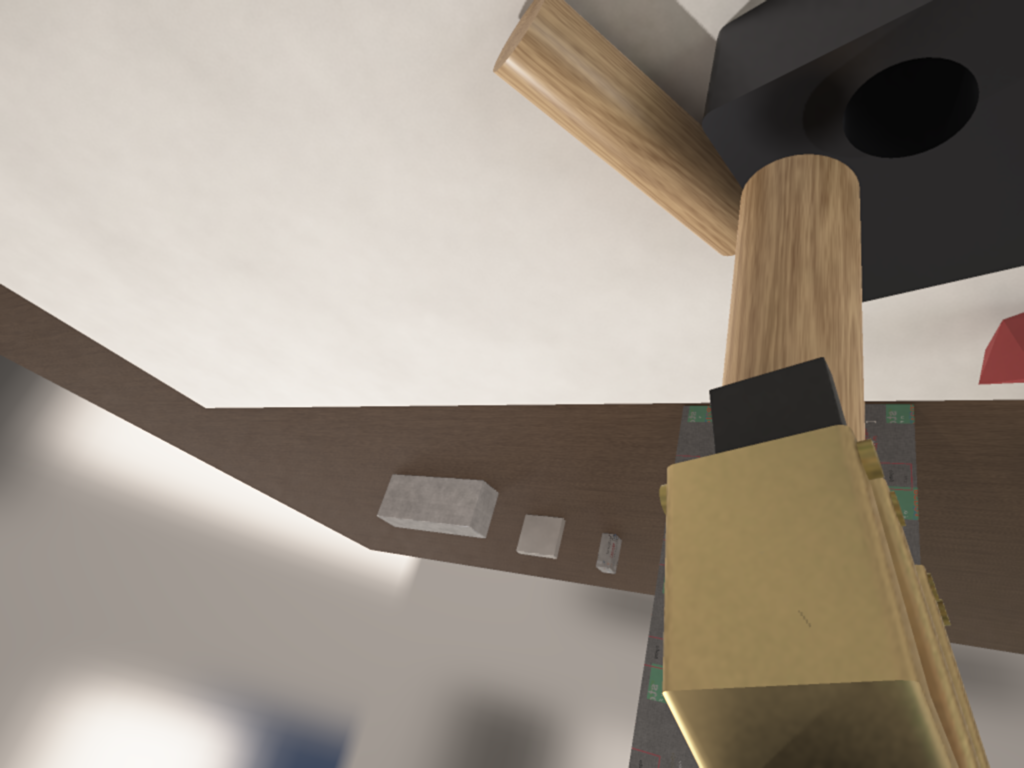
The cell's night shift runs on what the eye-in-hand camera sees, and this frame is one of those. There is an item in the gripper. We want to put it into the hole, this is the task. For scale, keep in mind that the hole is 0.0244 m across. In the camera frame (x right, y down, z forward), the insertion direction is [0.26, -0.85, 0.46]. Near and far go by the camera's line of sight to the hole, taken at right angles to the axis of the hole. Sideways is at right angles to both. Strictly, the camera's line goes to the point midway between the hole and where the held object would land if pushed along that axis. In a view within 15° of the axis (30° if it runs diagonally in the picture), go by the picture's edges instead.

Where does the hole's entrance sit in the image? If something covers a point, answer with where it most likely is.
(907, 111)
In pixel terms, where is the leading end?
(797, 198)
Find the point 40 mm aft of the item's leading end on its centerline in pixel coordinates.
(791, 345)
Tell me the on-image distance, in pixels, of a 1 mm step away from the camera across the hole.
4.0
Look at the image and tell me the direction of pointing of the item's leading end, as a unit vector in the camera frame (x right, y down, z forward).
[0.24, -0.85, 0.46]
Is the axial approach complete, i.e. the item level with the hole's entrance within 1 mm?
No
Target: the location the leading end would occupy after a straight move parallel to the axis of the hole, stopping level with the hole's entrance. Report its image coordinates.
(801, 151)
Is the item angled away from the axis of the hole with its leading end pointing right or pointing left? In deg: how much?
Left, 1°
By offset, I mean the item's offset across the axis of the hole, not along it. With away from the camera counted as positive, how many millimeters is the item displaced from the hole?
6 mm
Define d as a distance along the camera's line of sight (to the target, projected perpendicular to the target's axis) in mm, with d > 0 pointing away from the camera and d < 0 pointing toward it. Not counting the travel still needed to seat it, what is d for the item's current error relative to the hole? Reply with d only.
6
